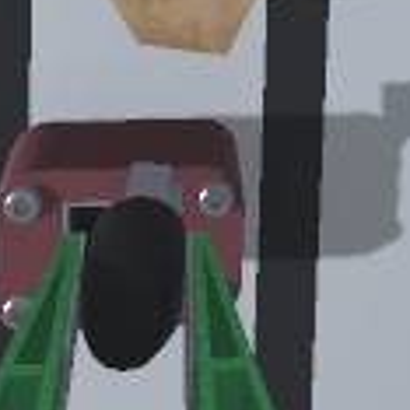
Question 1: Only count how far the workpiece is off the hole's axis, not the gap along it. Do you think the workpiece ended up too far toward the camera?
Yes

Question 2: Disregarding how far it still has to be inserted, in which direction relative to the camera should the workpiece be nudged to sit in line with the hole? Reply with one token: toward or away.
away

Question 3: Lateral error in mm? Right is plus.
10.5 mm

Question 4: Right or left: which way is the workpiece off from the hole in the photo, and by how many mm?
Right, 10.5 mm

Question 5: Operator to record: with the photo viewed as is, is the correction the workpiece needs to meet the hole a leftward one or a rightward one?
Leftward

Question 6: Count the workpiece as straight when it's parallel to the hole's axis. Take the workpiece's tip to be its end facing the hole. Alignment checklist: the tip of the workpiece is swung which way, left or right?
right

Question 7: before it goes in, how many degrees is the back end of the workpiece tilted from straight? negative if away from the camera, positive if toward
+4°
